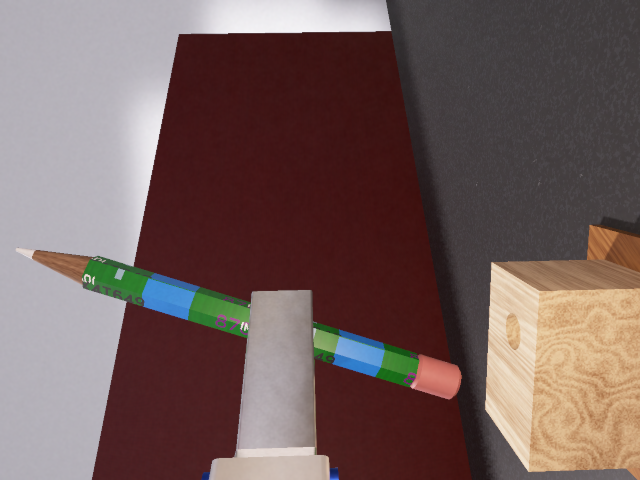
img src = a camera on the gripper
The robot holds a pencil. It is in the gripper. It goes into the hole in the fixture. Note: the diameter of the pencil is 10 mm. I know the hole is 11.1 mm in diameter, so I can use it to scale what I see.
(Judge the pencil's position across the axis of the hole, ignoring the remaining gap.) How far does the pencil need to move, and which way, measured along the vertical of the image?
14.5 mm toward the top
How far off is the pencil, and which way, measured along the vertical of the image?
14.5 mm toward the bottom
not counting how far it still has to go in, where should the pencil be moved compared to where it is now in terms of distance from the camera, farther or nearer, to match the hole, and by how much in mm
farther, 2.6 mm
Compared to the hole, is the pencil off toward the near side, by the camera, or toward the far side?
Toward the near side, 2.6 mm.
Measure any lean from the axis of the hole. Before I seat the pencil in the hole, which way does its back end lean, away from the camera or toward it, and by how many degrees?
Toward the camera, by 6 degrees.
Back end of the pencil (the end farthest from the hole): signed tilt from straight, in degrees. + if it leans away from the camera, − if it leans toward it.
-6°
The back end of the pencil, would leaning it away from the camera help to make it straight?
Yes
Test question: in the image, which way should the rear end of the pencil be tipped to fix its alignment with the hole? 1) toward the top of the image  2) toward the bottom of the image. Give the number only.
2
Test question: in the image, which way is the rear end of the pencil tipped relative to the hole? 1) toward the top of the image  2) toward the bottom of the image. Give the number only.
1
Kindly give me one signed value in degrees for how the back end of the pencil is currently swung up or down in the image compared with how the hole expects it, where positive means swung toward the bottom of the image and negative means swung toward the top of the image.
-18°
